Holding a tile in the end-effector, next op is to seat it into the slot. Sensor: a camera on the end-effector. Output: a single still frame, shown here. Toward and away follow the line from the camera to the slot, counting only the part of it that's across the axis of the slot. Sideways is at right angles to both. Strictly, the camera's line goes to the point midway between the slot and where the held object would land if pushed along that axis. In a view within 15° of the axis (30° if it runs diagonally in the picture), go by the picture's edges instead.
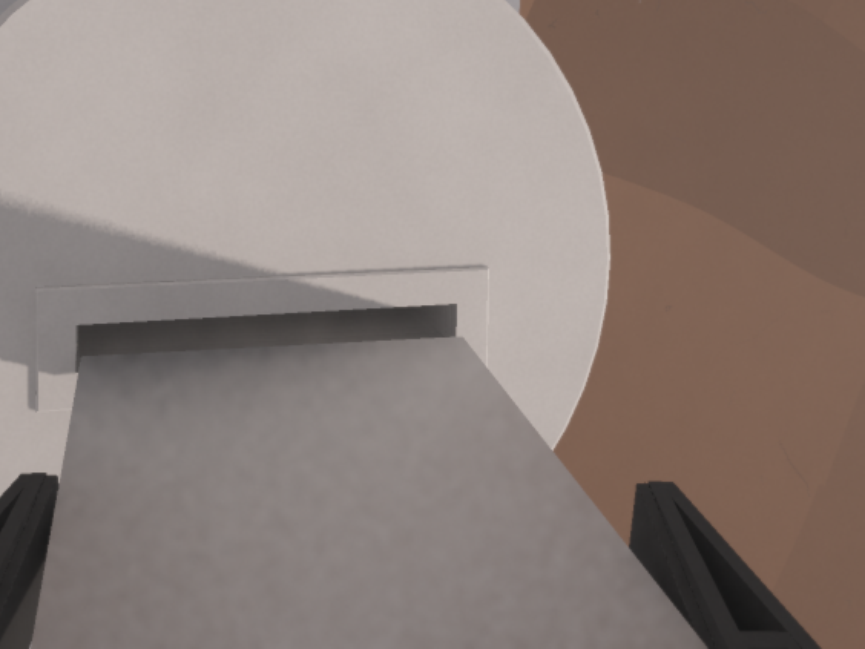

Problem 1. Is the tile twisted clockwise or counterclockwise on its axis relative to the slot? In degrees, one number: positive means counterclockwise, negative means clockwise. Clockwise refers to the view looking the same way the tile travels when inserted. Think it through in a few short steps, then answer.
Across its leading end, its midline runs from (81, 372) to (461, 351)
Matched to the slot, that would run from (81, 370) to (461, 352)
So it's rolled about 0°
Answer: 0
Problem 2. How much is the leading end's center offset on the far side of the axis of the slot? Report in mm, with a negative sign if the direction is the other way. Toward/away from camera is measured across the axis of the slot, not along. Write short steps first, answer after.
Leading end at (278, 361), slot at (275, 336)
Gap along the axis ≈ 4.6 mm
Pushed straight in, it lands at (273, 352)
Its miss has a component of 12.8 px to the far side
Scale that way ≈ 5.57 px/mm
Offset = 12.8 / 5.57 = 2.3 mm
Answer: 2.3
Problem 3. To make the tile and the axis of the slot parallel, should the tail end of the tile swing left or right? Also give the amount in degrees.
5° right
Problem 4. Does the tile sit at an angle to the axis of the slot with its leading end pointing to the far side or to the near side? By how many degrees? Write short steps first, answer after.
If it were straight, the tile would be seen about 22° from end-on
It's seen about 26° from end-on
Its tail end leans 26 - 22 = 4° to the far side, so its leading end points to the near side
Answer: 4° to the near side
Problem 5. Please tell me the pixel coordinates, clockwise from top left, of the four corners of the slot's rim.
(75, 325), (457, 303), (456, 347), (75, 372)
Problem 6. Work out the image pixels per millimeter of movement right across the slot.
5.9
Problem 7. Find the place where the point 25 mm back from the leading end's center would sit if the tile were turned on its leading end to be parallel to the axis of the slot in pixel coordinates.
(310, 419)
